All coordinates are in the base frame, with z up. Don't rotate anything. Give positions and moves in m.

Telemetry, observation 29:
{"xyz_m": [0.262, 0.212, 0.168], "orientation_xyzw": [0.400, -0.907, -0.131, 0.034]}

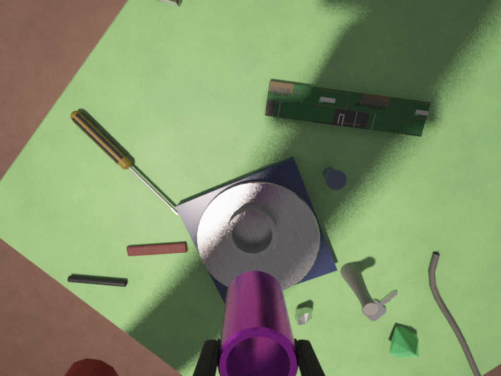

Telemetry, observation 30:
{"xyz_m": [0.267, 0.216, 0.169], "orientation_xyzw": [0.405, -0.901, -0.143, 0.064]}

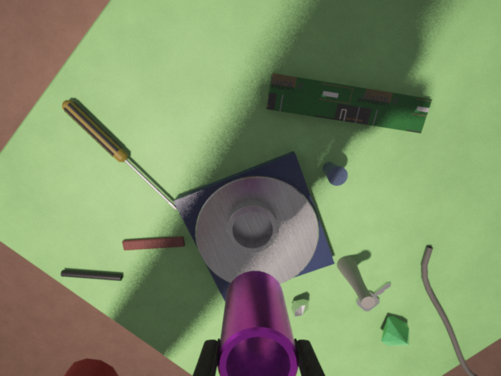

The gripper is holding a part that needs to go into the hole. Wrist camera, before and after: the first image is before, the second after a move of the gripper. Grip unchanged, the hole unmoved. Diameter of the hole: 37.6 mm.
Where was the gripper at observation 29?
[0.262, 0.212, 0.168]

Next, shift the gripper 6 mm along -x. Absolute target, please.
[0.261, 0.216, 0.169]

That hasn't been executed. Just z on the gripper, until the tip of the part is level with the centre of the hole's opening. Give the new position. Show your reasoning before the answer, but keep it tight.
Now at [0.267, 0.216, 0.169]
Move by [0.000, 0.000, -0.089]
x: 0.267 + 0.000 = 0.267
y: 0.216 + 0.000 = 0.216
z: 0.169 - 0.089 = 0.080
Answer: [0.267, 0.216, 0.080]
